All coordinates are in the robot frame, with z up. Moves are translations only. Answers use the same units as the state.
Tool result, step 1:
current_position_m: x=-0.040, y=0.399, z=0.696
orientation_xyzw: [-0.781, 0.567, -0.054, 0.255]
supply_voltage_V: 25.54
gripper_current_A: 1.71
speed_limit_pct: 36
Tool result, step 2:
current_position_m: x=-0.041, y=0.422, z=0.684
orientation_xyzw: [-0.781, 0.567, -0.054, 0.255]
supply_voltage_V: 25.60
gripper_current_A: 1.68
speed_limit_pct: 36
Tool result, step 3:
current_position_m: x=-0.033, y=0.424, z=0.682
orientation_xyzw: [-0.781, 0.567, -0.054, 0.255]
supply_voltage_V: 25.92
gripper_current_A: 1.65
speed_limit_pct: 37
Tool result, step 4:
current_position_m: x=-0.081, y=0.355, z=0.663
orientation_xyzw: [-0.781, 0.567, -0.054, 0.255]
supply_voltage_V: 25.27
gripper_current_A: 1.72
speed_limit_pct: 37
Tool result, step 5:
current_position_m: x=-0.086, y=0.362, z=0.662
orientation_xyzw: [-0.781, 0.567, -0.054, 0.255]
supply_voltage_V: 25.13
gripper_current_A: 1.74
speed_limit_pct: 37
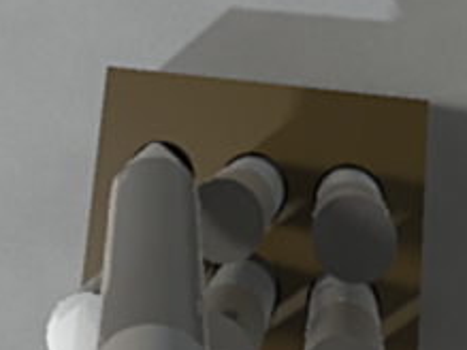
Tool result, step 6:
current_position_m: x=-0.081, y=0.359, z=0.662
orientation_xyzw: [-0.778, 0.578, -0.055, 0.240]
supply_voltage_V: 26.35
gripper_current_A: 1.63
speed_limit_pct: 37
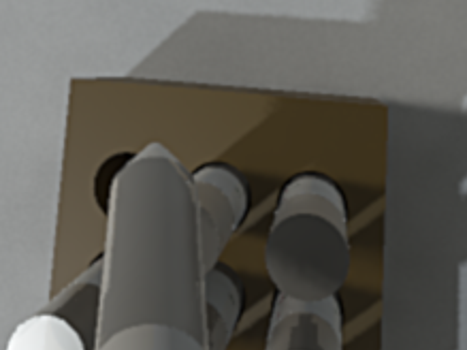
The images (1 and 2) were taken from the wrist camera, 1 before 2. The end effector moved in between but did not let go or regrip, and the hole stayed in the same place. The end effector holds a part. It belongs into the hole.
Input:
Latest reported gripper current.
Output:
1.63 A
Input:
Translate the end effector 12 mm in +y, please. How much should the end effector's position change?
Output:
x=0.000, y=0.012, z=0.000
